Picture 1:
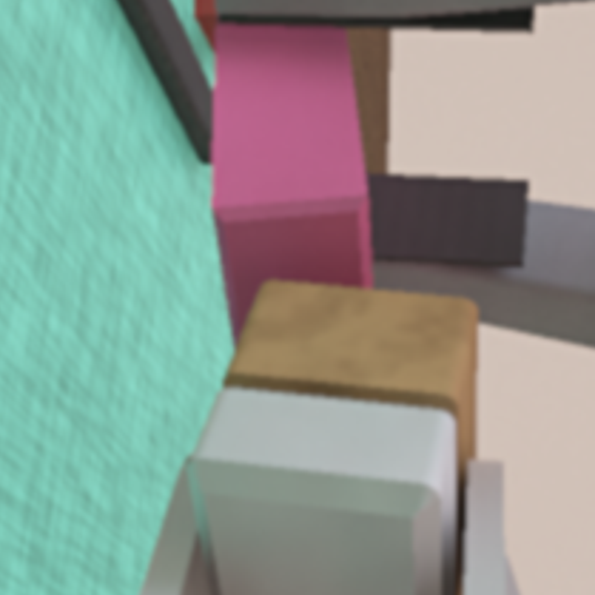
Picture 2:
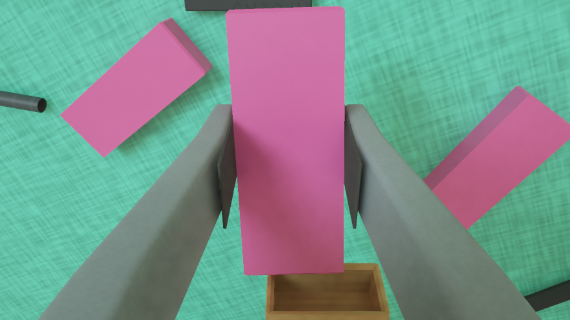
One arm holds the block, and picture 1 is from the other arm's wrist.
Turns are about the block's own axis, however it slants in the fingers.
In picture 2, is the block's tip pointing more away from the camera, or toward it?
Away
